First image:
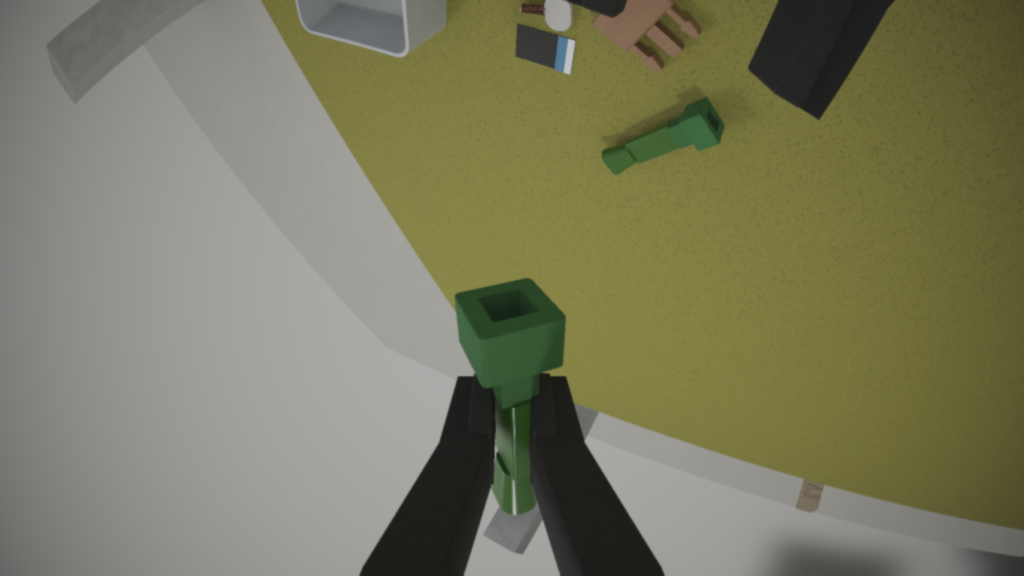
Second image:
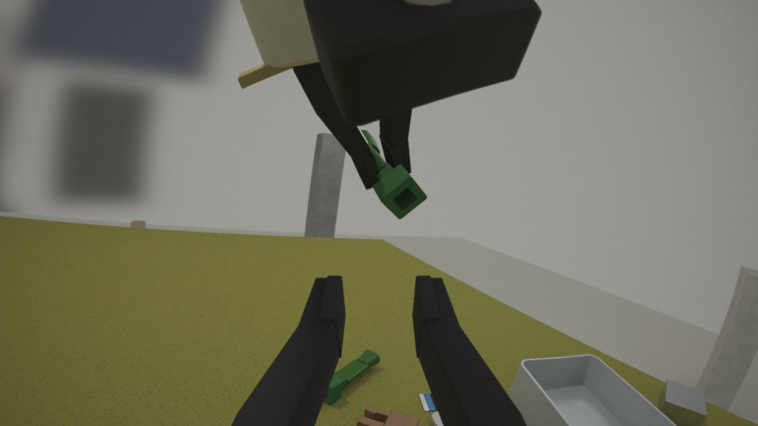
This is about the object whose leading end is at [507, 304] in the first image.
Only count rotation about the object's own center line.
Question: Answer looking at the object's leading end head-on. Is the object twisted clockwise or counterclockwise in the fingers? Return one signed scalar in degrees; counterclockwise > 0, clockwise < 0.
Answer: 22
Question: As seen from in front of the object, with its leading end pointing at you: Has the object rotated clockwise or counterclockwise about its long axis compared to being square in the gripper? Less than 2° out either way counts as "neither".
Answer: Counterclockwise
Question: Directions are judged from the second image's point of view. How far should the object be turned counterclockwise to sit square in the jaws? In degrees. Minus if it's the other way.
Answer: -22
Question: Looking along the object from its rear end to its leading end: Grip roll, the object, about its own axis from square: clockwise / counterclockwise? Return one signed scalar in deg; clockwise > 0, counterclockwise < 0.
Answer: 22
